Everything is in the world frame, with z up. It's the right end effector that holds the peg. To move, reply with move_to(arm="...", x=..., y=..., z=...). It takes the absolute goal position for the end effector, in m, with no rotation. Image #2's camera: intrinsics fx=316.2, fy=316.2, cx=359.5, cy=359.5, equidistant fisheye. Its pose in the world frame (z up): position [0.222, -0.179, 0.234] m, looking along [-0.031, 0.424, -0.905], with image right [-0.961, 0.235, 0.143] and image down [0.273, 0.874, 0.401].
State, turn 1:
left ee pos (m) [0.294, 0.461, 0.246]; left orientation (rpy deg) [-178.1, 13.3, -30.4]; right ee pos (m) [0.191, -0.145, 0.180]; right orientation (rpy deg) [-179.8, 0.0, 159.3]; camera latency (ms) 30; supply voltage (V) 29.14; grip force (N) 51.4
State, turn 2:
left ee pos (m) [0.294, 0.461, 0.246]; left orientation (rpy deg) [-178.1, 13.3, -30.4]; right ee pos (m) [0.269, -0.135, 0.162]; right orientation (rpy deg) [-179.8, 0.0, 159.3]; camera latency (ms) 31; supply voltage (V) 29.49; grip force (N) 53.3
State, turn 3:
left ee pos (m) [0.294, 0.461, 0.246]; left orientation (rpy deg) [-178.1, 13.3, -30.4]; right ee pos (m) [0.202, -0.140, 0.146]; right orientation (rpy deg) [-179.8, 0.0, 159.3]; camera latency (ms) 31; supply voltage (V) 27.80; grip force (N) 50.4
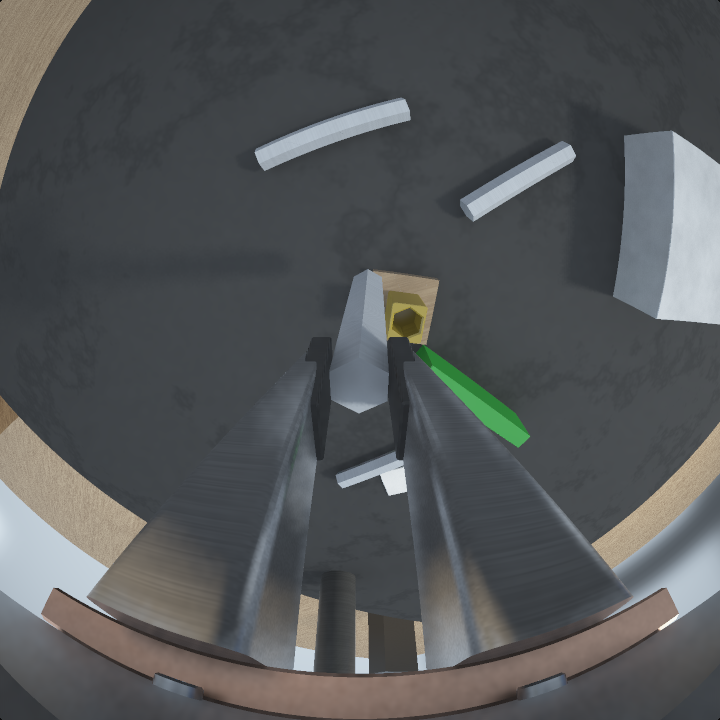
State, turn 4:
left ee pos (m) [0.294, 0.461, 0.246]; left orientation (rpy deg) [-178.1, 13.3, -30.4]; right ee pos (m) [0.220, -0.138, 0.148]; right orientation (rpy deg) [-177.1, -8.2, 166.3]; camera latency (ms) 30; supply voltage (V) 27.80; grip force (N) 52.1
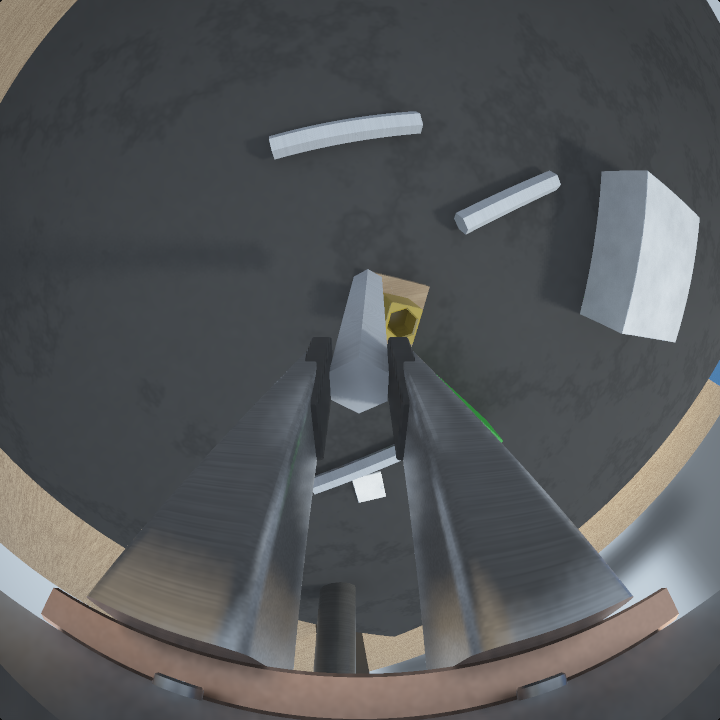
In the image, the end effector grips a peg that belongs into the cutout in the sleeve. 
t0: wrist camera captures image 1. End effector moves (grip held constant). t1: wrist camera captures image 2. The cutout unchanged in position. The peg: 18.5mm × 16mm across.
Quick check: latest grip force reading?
52.1 N

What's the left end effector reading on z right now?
0.246
